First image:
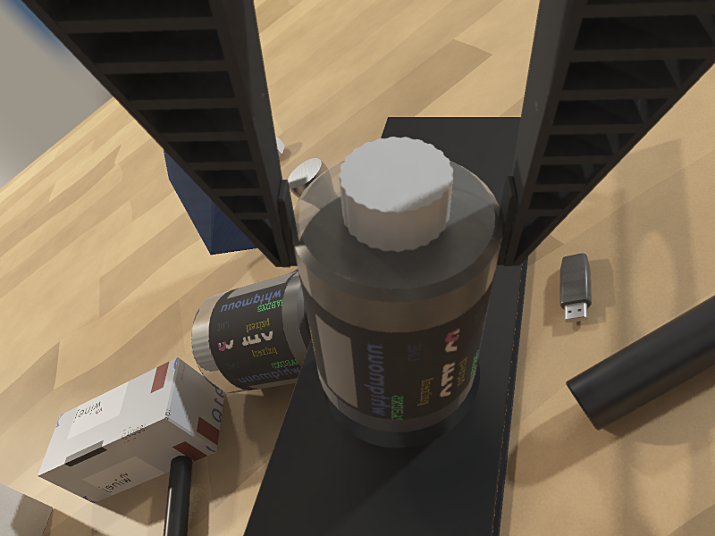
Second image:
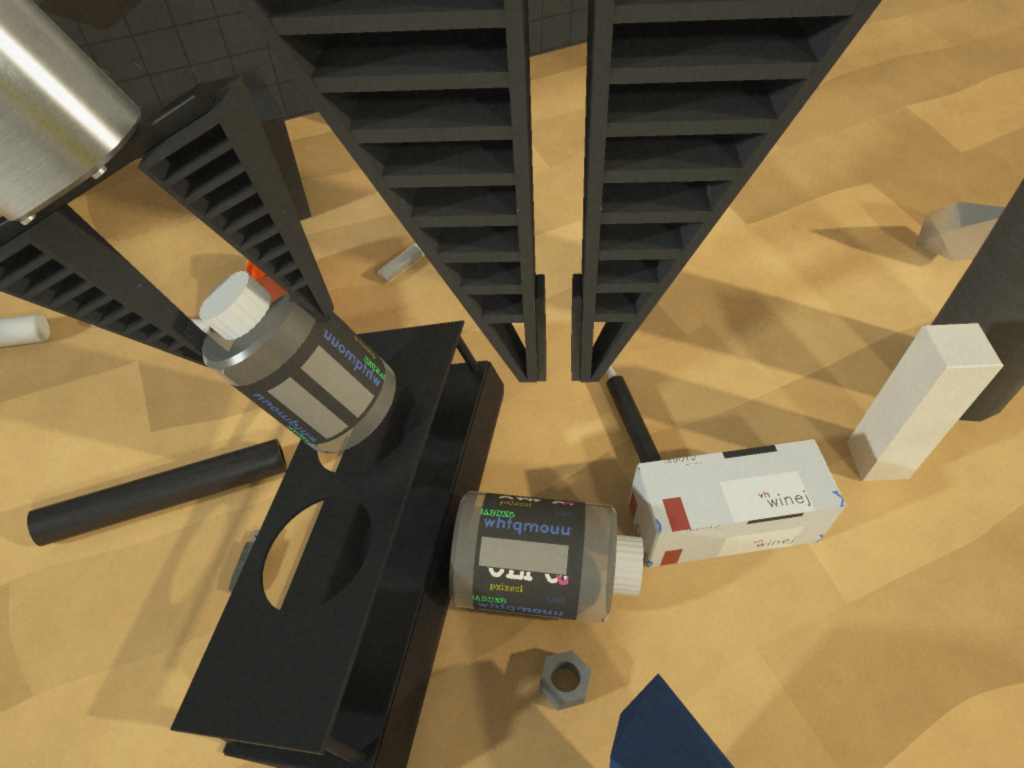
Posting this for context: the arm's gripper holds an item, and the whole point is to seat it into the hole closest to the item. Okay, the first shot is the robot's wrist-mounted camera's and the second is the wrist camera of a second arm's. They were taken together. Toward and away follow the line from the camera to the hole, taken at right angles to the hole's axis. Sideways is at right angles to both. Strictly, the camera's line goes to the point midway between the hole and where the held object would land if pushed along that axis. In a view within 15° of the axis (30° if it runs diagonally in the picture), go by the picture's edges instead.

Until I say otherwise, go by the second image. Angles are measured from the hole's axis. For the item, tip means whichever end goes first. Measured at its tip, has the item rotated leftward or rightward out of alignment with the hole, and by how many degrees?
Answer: Rightward, 7°
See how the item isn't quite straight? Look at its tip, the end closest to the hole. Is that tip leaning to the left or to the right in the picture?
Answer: Right
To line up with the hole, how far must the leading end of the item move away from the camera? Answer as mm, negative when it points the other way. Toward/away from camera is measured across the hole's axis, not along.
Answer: -1.5
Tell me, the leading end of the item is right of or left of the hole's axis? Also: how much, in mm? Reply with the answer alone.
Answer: right, 1.1 mm
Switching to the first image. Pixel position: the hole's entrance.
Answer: [400, 372]
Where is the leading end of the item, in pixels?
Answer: [395, 361]
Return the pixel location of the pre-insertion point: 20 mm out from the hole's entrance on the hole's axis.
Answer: [391, 339]
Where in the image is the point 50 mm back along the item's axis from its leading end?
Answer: [395, 257]
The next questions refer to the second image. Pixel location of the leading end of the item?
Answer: [353, 408]
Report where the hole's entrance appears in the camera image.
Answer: [364, 425]
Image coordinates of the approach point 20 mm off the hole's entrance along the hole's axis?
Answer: [341, 398]
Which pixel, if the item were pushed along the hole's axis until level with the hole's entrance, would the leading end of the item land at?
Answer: [365, 422]
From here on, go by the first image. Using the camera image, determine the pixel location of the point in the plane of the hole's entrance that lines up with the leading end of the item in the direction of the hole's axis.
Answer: [400, 377]
